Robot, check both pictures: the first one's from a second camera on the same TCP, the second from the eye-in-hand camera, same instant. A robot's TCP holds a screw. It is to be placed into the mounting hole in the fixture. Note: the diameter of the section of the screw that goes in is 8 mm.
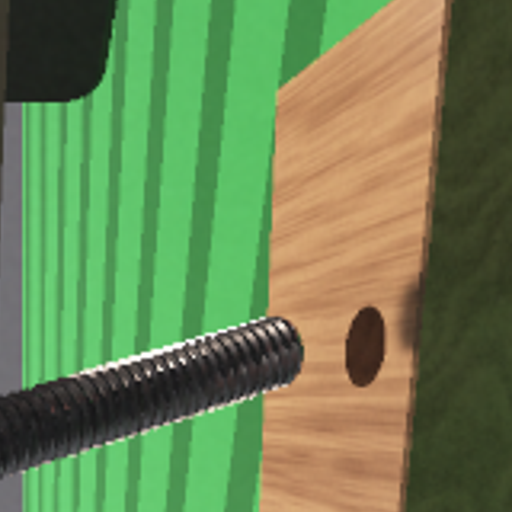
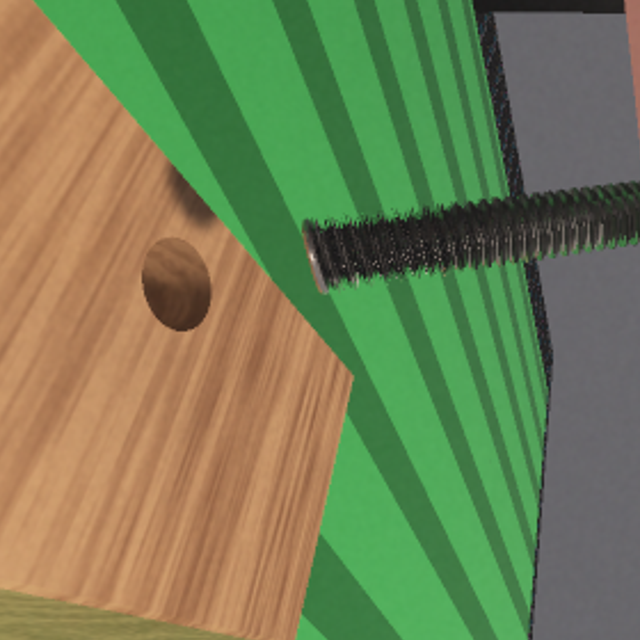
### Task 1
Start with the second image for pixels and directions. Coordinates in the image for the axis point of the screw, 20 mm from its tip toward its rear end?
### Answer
(512, 230)
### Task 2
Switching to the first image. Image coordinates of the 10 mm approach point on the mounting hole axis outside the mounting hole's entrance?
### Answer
(281, 352)
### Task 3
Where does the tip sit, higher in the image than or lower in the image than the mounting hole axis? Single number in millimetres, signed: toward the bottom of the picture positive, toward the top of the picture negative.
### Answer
0
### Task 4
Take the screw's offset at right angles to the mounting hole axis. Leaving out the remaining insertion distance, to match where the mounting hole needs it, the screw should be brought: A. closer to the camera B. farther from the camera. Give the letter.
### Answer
B
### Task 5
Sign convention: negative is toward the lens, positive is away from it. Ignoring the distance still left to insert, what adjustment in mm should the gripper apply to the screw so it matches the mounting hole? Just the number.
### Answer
3
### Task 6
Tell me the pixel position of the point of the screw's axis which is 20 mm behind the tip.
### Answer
(133, 396)
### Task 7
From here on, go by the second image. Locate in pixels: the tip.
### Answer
(311, 257)
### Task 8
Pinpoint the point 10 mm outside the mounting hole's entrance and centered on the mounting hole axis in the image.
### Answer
(289, 280)
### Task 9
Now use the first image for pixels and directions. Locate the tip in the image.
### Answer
(279, 351)
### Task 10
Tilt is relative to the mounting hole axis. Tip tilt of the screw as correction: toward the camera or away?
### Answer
As correction, the tip should be tilted 19° toward the camera.
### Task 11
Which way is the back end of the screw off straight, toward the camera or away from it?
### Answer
Toward the camera, by 19°.
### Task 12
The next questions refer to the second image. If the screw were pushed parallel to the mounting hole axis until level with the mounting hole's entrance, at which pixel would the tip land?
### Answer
(188, 261)
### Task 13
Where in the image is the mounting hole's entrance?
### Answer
(179, 284)
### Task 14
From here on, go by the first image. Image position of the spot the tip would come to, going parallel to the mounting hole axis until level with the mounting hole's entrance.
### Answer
(377, 345)
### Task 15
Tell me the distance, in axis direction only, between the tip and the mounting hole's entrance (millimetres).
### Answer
11 mm
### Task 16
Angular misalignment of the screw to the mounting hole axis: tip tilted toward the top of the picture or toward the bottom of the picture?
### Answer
Up
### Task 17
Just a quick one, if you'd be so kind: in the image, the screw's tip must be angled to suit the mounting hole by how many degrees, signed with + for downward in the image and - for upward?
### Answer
+11°
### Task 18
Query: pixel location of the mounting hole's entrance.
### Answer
(364, 347)
